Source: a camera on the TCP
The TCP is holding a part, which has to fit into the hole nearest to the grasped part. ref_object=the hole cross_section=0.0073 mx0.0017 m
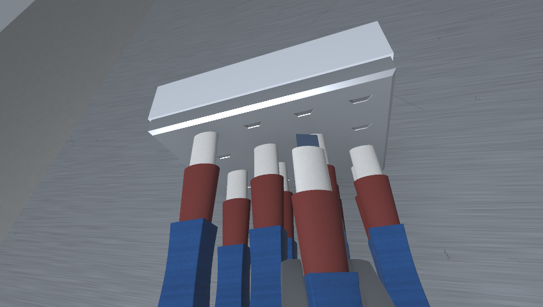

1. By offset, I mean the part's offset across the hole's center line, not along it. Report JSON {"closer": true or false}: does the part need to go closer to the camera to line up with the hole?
{"closer": false}

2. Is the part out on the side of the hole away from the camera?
No

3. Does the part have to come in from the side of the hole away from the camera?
No

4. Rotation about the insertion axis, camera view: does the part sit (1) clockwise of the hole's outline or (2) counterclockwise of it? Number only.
1

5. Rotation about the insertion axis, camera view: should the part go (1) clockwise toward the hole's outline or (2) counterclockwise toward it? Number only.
2

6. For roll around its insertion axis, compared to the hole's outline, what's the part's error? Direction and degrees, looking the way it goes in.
Clockwise 25°
